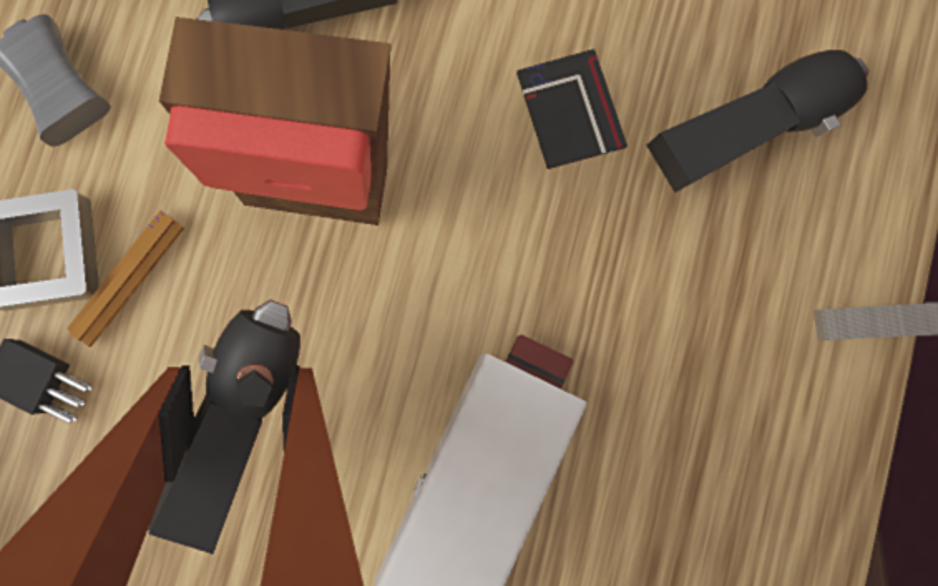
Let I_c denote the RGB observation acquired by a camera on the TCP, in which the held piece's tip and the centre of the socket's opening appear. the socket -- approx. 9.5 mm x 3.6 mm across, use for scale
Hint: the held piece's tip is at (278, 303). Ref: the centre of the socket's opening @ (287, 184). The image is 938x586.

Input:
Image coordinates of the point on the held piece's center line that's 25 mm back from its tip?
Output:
(237, 398)
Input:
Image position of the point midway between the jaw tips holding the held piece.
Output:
(242, 395)
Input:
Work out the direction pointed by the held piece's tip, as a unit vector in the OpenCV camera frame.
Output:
[0.39, -0.91, -0.14]
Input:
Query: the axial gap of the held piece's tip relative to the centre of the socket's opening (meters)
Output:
0.0244 m
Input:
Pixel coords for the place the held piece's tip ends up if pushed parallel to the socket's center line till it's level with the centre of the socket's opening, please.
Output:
(296, 201)
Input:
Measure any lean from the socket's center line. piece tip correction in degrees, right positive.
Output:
-13
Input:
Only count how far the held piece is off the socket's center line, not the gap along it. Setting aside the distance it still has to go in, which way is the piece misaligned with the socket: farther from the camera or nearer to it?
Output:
Farther
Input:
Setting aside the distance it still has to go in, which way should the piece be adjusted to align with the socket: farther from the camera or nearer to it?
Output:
Nearer
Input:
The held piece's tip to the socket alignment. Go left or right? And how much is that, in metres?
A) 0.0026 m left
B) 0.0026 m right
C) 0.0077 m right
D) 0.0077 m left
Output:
A
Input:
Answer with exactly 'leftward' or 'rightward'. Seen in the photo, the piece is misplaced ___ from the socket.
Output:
rightward
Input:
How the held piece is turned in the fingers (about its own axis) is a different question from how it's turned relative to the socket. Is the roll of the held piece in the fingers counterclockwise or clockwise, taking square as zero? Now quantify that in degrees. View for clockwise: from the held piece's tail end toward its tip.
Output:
clockwise, 13°
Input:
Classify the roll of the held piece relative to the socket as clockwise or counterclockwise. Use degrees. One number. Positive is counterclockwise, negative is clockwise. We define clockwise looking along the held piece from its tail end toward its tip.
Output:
-19
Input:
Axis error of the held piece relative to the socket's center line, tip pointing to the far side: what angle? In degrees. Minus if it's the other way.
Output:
-16
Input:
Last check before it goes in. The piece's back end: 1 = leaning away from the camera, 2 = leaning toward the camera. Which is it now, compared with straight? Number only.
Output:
1
